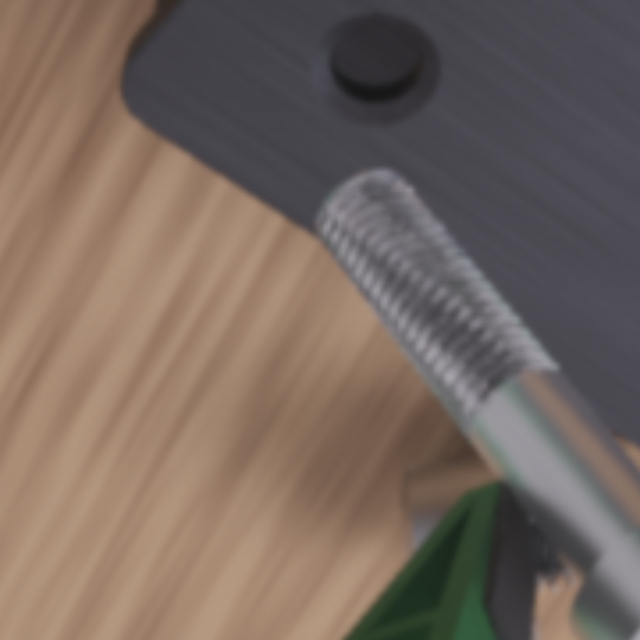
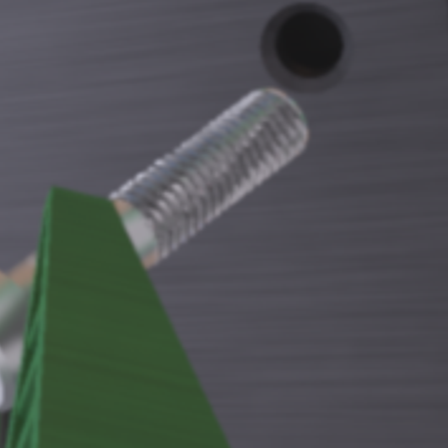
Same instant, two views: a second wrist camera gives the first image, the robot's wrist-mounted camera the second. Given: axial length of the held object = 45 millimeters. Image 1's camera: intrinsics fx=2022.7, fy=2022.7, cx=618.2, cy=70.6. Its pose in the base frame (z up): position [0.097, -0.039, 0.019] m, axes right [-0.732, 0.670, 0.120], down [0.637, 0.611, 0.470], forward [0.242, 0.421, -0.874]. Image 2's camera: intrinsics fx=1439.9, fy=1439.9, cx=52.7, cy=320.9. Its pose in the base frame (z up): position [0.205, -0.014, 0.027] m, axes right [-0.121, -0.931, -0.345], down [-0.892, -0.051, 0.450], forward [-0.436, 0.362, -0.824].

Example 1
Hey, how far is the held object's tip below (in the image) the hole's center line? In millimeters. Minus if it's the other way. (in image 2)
-0.3

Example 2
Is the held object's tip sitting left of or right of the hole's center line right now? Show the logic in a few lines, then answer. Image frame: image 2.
Tip at x=278, y=120, hole at x=306, y=48
Gap along the axis ≈ 25.3 mm
Pushed straight in, it lands at x=325, y=48
Its miss has a component of 18.7 px right
Scale that way ≈ 8.44 px/mm
Offset = 18.7 / 8.44 = 2.2 mm
Answer: right

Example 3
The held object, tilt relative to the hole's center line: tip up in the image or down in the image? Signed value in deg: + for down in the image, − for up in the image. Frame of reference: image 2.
-15

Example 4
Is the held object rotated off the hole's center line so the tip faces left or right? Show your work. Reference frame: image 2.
Tip at x=278, y=120
30 mm back along its center line: x=77, y=271
If it were straight, that would be at x=204, y=236
The difference has a component of 139.4 px left
At about 10.73 px/mm, that's 139.4 / 10.73 = 13.0 mm
Its back end leans asin(13.0 / 30) = 26° that way, so its tip points right
Answer: right

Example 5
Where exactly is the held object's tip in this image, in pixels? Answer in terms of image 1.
x=360, y=209

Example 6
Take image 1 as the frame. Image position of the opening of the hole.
x=376, y=70

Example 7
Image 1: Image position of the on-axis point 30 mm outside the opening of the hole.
x=382, y=259

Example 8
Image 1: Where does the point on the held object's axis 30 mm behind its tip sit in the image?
x=574, y=480

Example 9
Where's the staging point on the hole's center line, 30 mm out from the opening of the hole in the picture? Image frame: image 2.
x=247, y=135

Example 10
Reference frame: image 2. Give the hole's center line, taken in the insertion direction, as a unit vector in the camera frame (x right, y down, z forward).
[0.35, -0.45, 0.82]

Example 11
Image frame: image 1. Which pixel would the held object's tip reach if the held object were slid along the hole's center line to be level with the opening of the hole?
x=358, y=54

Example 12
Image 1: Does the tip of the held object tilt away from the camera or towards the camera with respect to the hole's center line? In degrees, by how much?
towards, 13°

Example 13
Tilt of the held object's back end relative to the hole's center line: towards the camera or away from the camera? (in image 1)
away
